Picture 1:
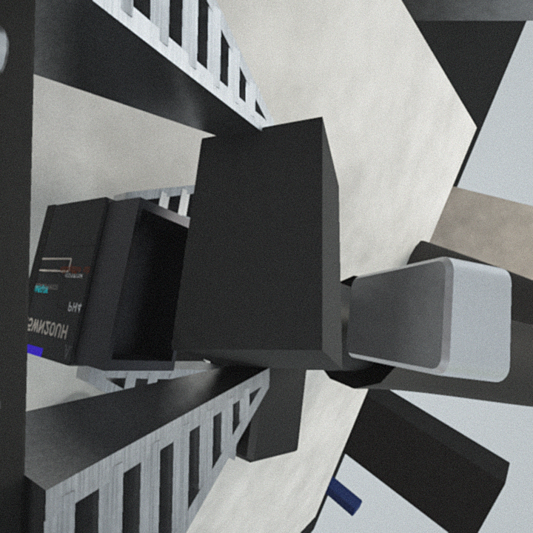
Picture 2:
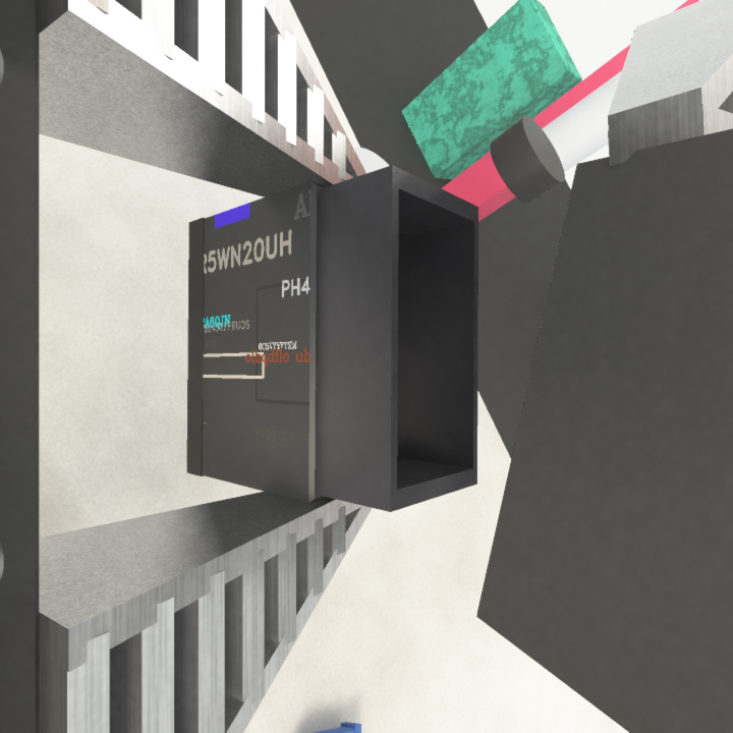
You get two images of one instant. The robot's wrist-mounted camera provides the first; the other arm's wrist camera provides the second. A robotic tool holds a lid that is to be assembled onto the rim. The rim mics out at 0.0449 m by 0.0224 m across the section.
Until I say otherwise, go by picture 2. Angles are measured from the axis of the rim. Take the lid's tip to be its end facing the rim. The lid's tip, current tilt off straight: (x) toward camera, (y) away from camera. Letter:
y

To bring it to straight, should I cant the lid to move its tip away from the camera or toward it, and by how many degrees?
Tip toward the camera, 16°

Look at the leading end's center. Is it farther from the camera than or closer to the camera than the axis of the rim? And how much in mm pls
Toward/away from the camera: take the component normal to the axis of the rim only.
2.2 mm farther

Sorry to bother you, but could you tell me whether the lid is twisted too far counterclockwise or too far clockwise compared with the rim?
Clockwise

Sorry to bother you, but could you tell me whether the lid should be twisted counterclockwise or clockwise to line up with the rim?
Counterclockwise

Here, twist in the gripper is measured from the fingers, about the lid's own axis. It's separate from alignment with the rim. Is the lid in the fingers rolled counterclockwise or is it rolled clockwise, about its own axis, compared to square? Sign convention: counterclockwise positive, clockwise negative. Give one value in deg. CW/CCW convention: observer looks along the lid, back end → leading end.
-21
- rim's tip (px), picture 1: (157, 288)
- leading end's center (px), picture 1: (214, 256)
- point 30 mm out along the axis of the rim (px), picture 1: (242, 294)
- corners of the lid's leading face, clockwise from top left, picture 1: (200, 138), (241, 197), (226, 366), (170, 349)
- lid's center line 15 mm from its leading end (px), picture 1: (272, 251)
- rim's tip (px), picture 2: (439, 342)
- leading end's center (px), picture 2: (596, 407)
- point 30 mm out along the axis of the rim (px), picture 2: (676, 332)
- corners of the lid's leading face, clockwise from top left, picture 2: (574, 164), (694, 240), (613, 595), (474, 615)
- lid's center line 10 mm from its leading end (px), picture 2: (682, 426)
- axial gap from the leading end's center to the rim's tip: 21.2 mm
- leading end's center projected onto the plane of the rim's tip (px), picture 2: (447, 399)
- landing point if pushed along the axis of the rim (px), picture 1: (157, 256)

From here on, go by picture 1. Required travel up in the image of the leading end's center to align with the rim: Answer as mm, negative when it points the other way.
-8.8

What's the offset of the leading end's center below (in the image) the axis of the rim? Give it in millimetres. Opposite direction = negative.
-8.8
